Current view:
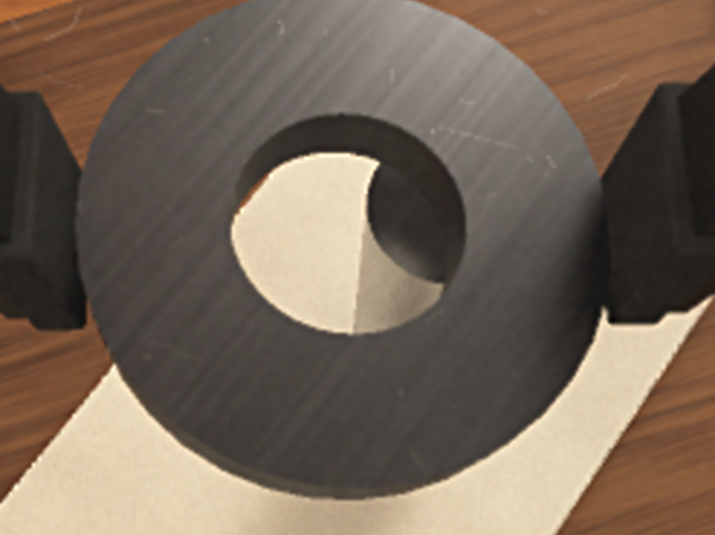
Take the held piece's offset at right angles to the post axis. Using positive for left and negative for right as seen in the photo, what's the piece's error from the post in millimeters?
+12.5 mm

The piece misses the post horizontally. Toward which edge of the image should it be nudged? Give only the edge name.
right

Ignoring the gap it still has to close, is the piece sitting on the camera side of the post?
Yes

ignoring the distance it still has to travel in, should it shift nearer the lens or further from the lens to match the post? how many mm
further from the lens, 13.1 mm

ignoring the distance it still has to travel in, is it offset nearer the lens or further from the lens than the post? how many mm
nearer the lens, 13.1 mm

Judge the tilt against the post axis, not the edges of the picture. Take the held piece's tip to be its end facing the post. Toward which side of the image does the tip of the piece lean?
Left

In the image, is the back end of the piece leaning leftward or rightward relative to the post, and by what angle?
Rightward, 6°

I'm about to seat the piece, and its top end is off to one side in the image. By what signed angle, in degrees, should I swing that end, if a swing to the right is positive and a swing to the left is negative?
-6°
